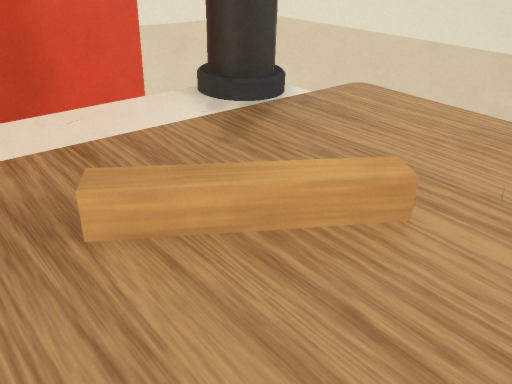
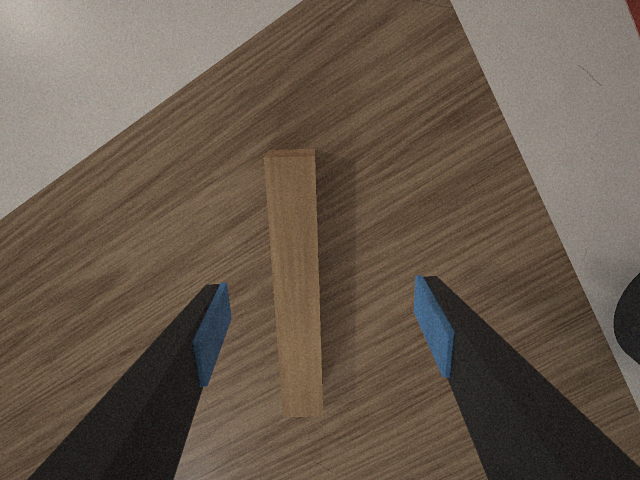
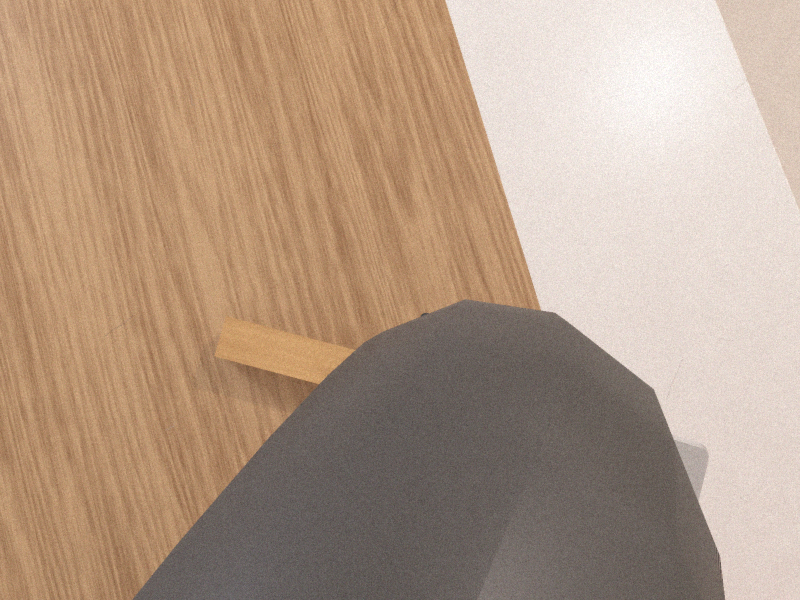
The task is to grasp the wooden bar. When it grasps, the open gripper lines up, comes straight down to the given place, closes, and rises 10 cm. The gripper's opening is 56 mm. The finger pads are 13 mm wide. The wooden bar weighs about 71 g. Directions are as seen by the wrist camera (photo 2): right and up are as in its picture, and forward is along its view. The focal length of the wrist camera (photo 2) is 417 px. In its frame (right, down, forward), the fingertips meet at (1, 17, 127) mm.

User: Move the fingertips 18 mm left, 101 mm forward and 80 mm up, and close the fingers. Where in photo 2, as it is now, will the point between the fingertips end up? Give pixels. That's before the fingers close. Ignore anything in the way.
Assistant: (287, 124)

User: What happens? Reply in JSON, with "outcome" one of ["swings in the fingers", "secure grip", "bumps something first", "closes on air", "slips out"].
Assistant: {"outcome": "closes on air"}

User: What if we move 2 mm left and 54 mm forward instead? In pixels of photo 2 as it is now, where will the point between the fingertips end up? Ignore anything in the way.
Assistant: (317, 279)

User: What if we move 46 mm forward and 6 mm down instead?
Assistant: (321, 296)
